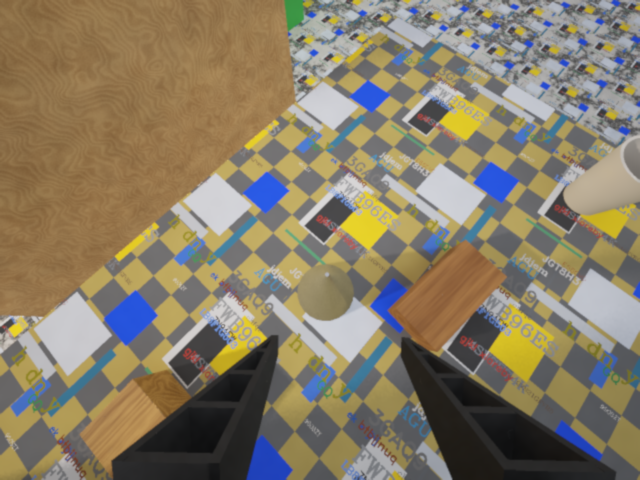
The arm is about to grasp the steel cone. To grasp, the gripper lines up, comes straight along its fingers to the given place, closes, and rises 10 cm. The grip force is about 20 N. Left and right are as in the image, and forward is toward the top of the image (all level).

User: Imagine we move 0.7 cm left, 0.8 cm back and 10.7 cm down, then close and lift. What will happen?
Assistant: The fingers miss it, and close on air.
